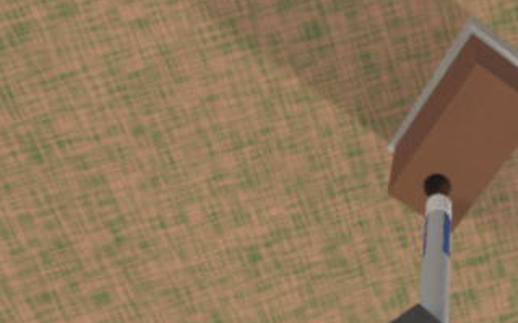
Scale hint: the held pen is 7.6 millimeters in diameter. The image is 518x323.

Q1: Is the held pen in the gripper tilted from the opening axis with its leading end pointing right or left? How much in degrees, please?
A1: right, 1 degree
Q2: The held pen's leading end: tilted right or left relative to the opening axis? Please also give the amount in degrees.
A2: right, 1 degree
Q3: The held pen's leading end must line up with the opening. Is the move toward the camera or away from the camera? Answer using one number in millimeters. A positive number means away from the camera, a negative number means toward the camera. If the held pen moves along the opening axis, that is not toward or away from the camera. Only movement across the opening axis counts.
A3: -0.3
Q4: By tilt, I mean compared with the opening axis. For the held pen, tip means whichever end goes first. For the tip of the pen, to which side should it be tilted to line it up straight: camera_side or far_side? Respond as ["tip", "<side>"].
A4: ["tip", "far_side"]
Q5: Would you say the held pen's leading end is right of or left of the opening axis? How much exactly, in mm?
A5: right, 0.7 mm
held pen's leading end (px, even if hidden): x=439, y=203
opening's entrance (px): x=437, y=187
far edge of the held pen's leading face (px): x=438, y=211
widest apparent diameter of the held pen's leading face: 18 px
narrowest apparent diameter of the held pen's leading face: 16 px
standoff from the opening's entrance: 13.1 mm
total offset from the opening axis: 0.7 mm
